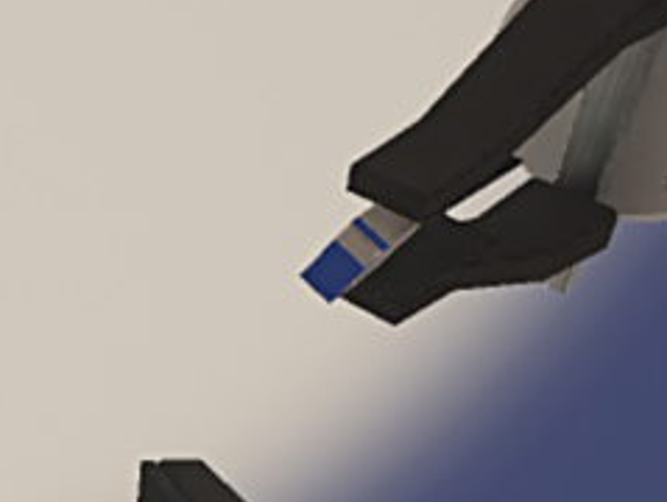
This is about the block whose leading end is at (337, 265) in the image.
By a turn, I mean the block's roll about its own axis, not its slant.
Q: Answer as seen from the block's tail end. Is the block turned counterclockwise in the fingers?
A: yes
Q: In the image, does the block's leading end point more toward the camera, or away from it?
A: toward
